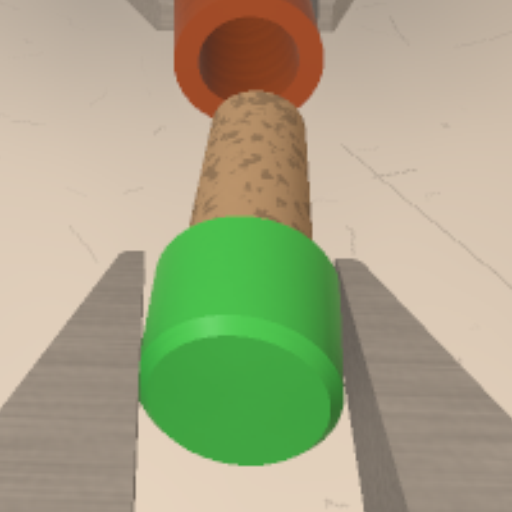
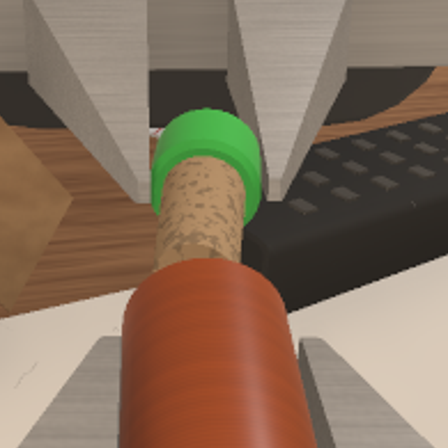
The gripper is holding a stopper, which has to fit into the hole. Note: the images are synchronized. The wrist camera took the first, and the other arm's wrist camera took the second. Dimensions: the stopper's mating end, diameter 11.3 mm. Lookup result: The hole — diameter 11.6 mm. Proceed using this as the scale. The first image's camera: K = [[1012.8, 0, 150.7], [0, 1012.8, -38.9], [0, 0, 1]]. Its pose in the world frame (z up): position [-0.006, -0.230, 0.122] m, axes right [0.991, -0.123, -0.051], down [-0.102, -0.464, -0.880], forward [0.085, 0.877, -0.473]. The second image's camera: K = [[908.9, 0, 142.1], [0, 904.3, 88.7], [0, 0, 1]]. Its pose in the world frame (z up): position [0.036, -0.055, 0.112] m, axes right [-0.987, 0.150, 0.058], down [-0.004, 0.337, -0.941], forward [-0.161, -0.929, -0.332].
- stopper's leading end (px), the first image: (258, 130)
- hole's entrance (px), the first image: (248, 61)
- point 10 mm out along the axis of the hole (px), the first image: (254, 108)
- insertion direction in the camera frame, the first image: [0.02, -0.40, 0.92]
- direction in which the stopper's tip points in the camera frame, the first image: [0.14, -0.44, 0.89]
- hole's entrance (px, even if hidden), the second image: (204, 326)
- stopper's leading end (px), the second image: (194, 280)
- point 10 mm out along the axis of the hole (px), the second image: (198, 269)
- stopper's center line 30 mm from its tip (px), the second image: (206, 168)
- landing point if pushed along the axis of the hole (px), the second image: (200, 342)
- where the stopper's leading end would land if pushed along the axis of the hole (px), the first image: (251, 78)
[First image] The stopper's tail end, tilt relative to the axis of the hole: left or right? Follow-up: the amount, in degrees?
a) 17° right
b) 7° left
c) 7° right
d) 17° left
b
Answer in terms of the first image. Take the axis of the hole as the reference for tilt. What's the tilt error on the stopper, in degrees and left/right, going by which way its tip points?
7° right
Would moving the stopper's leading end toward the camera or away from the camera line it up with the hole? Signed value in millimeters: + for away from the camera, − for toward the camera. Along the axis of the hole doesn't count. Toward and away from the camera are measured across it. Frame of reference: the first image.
-2
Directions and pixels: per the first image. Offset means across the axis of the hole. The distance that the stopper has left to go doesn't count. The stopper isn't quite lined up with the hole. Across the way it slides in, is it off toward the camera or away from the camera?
away
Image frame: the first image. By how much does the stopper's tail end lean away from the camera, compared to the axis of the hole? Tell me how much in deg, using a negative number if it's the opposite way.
+2
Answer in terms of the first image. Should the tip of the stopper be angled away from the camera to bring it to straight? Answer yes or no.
yes
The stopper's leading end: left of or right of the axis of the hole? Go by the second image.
left
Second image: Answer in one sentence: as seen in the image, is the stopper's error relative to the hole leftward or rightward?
Its error is leftward.
